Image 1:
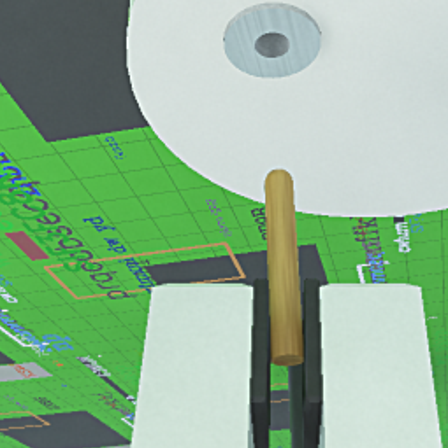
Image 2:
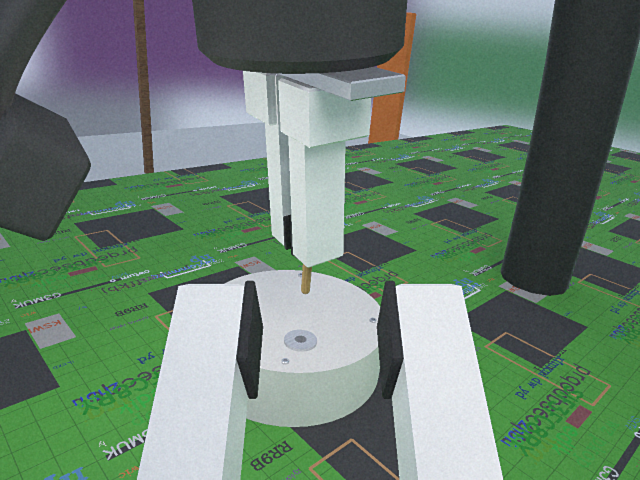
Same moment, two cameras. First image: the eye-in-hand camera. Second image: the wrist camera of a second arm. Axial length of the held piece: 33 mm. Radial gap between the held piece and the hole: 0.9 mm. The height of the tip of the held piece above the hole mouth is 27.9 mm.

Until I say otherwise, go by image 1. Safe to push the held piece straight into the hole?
Yes. It's lined up and straight, so push it straight in.
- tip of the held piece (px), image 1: (278, 171)
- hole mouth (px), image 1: (272, 45)
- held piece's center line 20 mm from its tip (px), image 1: (283, 279)
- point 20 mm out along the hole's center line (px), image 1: (276, 131)
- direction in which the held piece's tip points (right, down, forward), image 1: [-0.05, -0.86, 0.51]
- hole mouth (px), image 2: (300, 339)
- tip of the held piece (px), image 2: (305, 293)
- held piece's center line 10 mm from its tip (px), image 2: (306, 276)
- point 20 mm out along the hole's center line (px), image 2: (303, 307)
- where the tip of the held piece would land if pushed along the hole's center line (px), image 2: (301, 338)
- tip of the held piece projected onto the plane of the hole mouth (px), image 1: (272, 47)
